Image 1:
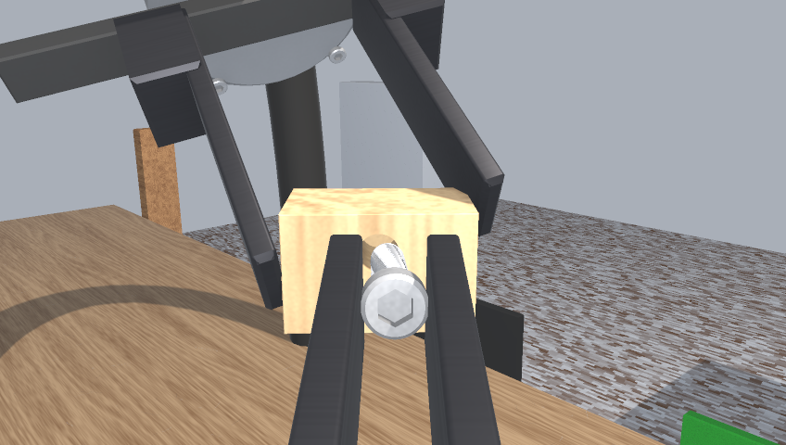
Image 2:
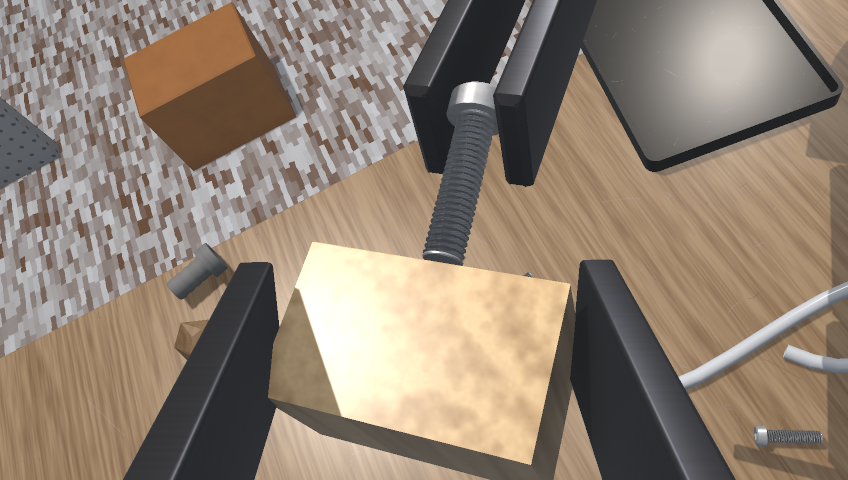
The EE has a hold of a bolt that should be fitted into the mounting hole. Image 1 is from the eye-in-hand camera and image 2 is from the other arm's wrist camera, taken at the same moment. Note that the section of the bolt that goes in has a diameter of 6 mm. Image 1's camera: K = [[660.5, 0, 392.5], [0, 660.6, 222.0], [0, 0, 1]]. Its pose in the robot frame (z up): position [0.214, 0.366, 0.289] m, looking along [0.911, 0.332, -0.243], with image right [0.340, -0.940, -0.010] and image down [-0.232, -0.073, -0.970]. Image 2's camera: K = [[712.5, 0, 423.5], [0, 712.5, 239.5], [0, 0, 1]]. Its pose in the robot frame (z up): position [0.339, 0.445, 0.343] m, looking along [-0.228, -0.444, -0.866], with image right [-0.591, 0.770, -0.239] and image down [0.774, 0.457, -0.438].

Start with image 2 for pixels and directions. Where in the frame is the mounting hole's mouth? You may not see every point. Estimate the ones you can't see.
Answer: (445, 283)

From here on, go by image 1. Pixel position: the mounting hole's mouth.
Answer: (378, 254)

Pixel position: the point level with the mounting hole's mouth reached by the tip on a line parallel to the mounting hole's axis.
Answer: (386, 253)

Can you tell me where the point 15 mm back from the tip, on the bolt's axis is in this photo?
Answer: (391, 283)

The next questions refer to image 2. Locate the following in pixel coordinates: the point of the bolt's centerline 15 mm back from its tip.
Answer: (465, 166)

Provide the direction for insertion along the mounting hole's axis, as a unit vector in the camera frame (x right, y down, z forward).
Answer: [-0.28, 0.88, -0.39]

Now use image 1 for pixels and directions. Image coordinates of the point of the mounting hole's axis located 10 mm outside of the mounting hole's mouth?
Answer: (379, 272)

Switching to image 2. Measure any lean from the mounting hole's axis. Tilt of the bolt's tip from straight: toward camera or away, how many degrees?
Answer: Away, 3°

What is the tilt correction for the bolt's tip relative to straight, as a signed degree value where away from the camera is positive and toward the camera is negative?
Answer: -3°

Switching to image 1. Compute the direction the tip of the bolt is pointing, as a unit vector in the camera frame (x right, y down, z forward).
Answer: [-0.05, -0.19, 0.98]

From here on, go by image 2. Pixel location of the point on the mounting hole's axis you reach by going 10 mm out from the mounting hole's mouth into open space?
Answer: (464, 220)

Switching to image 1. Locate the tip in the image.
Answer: (387, 258)

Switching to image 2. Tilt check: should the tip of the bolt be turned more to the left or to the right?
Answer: left

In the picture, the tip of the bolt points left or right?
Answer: right

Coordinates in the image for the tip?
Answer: (442, 261)

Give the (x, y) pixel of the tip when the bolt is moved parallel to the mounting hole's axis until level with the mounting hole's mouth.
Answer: (435, 281)

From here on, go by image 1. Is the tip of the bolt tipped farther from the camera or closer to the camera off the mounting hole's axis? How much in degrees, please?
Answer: 4° farther
